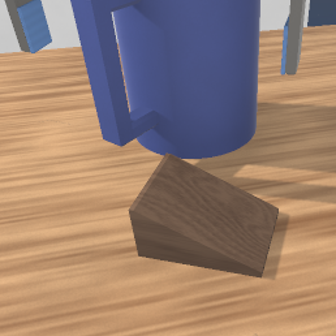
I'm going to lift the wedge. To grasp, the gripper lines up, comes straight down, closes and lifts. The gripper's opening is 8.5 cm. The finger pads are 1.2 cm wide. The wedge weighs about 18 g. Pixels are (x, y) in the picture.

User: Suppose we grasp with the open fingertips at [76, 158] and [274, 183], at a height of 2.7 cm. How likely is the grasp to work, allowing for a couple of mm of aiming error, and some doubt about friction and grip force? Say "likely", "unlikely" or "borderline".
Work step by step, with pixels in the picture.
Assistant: Way in: clear.
Between the pads: nothing. They close 0.3 cm short of it.
Answer: unlikely
